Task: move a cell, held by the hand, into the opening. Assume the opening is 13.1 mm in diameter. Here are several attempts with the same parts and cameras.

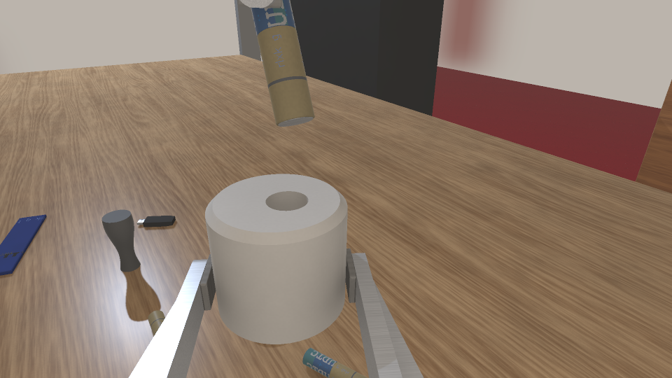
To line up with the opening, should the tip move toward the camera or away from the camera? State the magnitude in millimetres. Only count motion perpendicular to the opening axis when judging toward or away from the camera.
away, 6.5 mm
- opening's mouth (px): (287, 200)

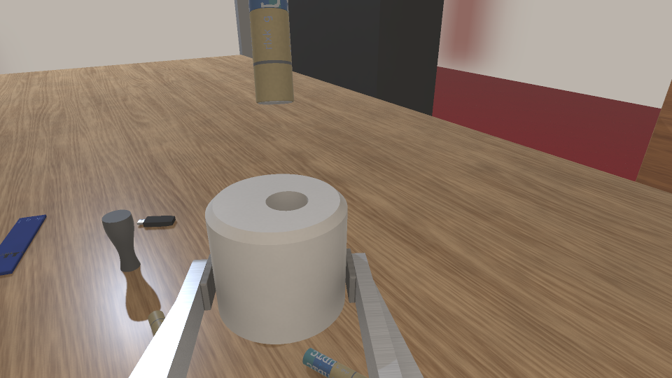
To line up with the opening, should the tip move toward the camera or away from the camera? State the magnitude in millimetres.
toward, 1.6 mm
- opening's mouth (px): (287, 200)

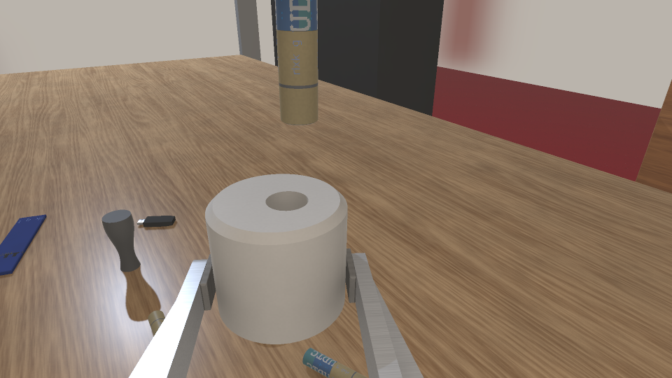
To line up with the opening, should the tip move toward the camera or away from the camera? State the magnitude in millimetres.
away, 0.6 mm
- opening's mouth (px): (287, 200)

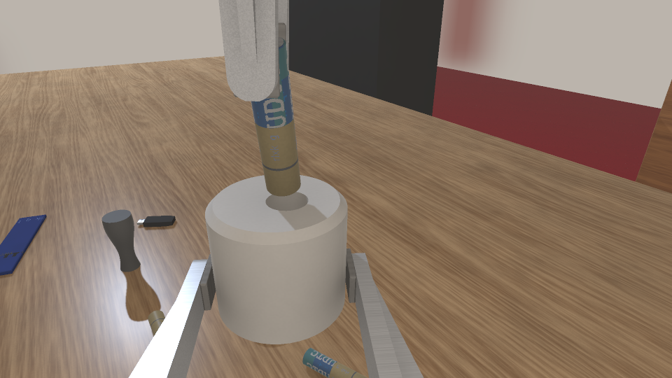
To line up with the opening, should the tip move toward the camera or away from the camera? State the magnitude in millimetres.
toward, 1.3 mm
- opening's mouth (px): (287, 200)
